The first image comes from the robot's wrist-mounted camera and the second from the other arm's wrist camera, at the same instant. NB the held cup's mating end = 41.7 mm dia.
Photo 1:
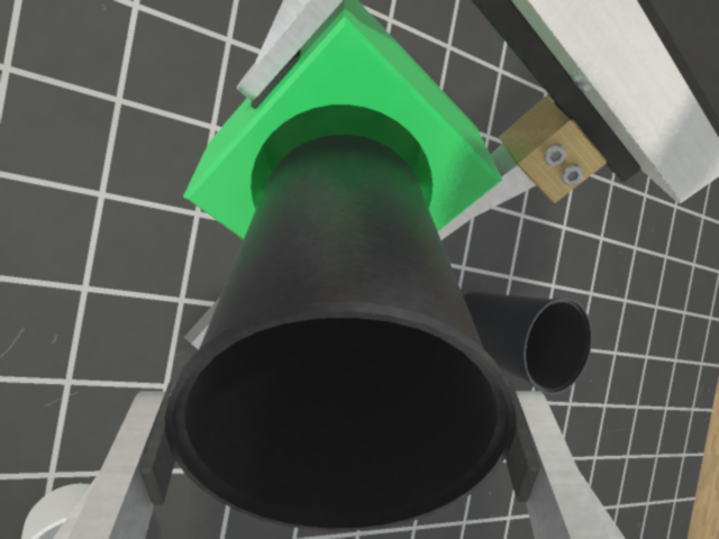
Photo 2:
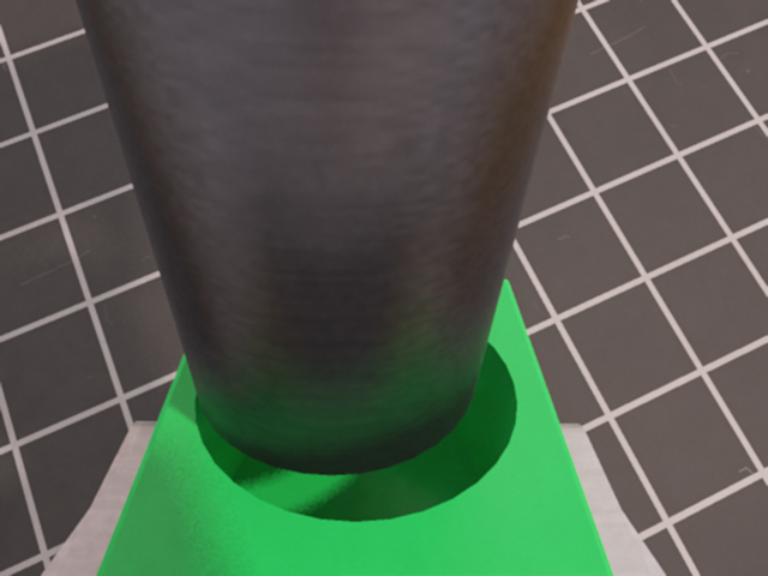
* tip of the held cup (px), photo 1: (343,209)
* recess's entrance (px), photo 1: (342,193)
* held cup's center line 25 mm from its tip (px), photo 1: (342,265)
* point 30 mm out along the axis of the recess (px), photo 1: (341,260)
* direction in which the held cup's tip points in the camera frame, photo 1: [-0.02, -0.60, 0.80]
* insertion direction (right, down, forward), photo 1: [-0.02, -0.60, 0.80]
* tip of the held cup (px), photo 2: (338,362)
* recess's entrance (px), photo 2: (358,382)
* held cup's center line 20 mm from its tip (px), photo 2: (336,249)
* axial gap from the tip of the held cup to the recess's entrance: 1.2 mm
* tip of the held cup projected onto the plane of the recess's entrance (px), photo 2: (338,368)
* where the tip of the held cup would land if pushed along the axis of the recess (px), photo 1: (343,207)

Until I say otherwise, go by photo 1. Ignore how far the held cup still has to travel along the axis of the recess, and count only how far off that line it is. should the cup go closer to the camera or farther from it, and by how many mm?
closer to the camera, 4.2 mm

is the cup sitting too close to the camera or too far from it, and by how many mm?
too far from the camera, 4.2 mm

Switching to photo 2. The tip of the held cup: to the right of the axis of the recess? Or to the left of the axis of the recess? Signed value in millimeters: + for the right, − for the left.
-3.0

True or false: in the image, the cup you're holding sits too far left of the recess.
True
